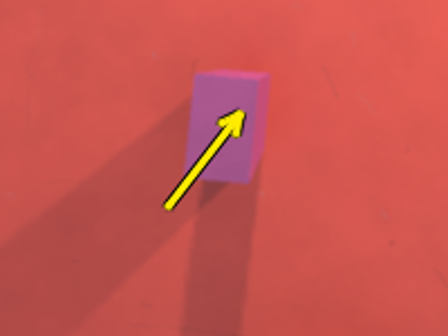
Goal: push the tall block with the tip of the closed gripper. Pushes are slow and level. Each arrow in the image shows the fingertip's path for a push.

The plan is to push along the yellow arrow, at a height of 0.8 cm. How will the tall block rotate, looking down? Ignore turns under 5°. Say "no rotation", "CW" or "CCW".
no rotation
